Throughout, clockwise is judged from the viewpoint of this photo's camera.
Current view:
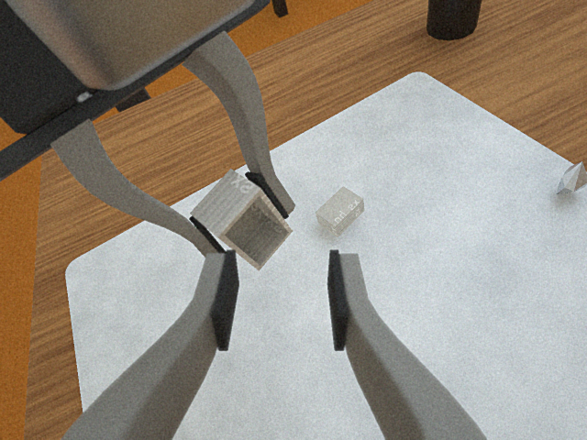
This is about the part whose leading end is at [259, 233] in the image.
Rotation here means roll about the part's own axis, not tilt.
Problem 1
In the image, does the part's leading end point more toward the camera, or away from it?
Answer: toward
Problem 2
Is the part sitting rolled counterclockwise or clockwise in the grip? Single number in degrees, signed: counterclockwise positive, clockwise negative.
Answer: +9
